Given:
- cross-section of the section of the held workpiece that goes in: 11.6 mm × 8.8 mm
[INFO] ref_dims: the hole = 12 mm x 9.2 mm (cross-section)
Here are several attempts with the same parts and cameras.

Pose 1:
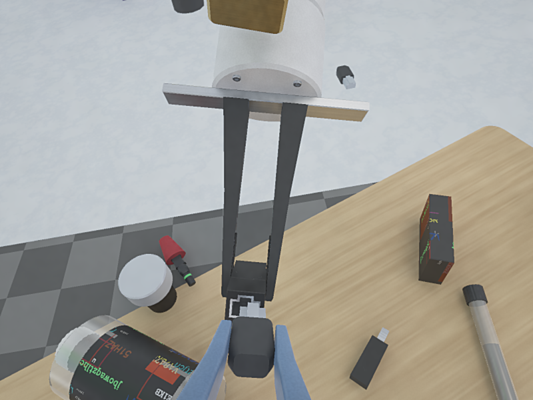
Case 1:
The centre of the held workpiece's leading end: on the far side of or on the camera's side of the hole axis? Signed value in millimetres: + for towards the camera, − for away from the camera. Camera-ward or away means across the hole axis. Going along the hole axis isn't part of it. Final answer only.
-1.5
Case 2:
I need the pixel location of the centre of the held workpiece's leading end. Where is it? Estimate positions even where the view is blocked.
(252, 313)
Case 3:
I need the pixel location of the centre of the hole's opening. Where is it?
(244, 309)
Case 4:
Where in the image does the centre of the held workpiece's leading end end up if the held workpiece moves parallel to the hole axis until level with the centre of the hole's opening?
(252, 313)
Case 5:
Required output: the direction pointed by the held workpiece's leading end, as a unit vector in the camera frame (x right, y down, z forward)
[-0.03, -0.14, 0.99]

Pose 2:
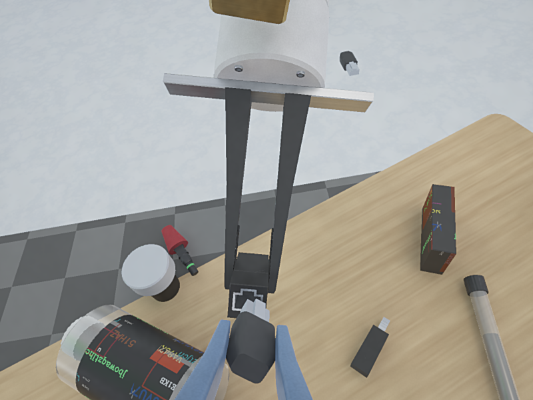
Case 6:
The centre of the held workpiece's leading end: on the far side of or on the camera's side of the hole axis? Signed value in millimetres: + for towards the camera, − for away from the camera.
-2.3
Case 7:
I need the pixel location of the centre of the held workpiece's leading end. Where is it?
(255, 310)
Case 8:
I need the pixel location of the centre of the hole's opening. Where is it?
(247, 302)
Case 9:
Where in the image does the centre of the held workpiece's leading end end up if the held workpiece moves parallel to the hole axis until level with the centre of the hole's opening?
(255, 308)
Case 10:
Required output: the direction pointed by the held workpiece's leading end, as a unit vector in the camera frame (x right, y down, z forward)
[0.02, -0.21, 0.98]

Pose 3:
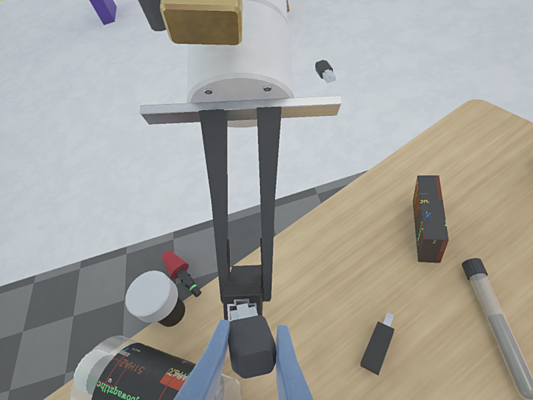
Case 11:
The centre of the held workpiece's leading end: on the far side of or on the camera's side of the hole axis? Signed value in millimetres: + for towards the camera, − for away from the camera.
+1.5
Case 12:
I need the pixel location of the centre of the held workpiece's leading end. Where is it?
(243, 315)
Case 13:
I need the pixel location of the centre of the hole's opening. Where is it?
(242, 312)
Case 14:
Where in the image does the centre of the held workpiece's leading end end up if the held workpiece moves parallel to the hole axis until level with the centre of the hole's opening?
(244, 309)
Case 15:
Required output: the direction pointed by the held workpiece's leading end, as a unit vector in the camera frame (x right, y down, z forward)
[-0.17, -0.11, 0.98]

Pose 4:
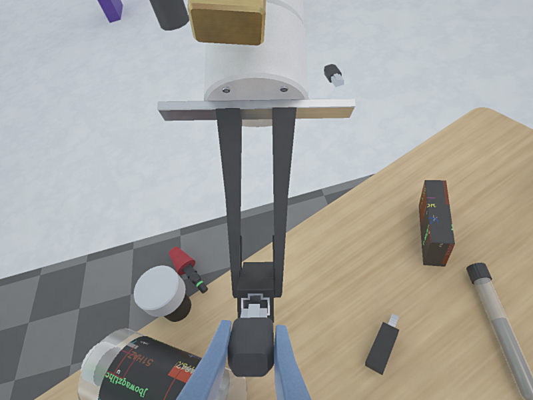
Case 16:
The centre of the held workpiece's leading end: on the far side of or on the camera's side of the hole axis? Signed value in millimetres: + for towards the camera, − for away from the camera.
0.0
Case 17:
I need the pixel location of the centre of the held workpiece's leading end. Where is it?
(254, 315)
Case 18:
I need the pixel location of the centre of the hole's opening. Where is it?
(255, 306)
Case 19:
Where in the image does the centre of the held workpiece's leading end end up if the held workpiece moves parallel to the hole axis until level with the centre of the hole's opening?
(255, 306)
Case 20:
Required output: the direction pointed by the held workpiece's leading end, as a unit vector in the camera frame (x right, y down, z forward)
[0.01, -0.11, 0.99]

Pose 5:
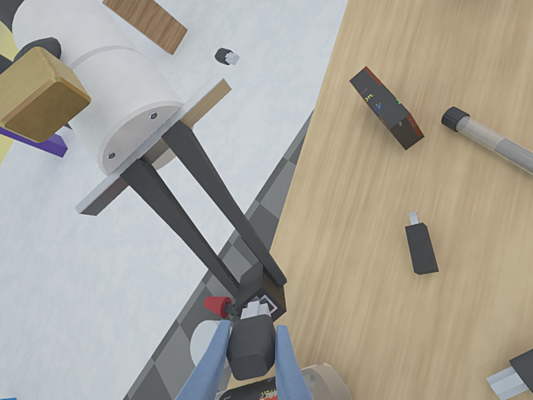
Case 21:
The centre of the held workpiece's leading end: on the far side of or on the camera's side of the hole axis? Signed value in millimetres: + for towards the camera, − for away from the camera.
+0.6
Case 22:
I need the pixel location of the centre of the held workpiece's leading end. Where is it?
(256, 312)
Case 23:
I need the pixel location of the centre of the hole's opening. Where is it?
(260, 310)
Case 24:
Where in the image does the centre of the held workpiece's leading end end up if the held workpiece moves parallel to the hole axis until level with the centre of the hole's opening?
(257, 309)
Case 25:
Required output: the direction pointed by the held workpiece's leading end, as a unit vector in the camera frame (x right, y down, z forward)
[0.05, -0.17, 0.98]

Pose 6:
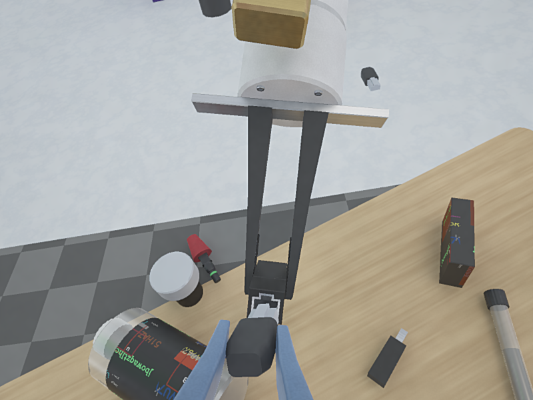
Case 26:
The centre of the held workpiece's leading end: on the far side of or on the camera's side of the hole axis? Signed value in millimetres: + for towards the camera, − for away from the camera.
+1.8
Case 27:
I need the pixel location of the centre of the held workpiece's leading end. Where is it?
(265, 315)
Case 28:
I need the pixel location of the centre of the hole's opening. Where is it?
(265, 306)
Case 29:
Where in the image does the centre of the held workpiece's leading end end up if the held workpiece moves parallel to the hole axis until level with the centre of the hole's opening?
(267, 303)
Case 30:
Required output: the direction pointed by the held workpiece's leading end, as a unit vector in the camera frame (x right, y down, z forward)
[0.19, -0.12, 0.98]

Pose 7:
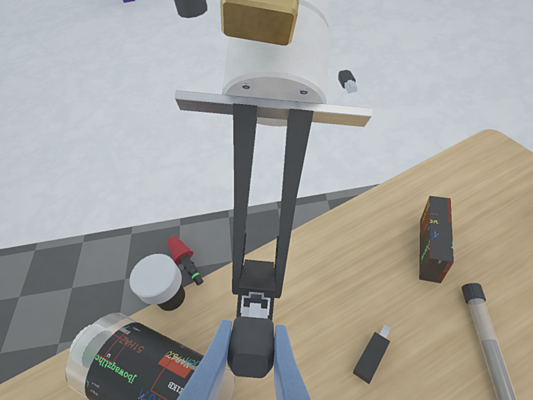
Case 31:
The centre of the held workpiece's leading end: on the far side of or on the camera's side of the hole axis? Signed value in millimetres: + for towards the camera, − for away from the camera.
0.0
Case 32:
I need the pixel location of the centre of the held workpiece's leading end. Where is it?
(254, 314)
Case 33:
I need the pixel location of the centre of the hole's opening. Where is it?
(255, 305)
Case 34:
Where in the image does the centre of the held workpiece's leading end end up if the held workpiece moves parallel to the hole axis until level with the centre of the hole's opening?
(255, 305)
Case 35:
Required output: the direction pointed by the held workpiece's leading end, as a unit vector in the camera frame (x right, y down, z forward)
[0.01, -0.13, 0.99]

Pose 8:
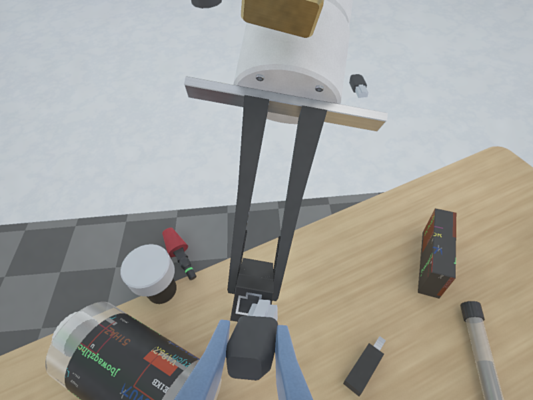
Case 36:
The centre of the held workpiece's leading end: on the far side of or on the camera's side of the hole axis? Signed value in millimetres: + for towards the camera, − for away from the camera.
-0.4
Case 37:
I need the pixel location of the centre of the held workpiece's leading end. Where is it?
(265, 310)
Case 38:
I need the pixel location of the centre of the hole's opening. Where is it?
(251, 306)
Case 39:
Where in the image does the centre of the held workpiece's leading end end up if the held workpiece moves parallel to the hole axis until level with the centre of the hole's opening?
(265, 308)
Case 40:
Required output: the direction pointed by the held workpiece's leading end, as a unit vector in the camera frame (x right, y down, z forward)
[0.18, -0.21, 0.96]
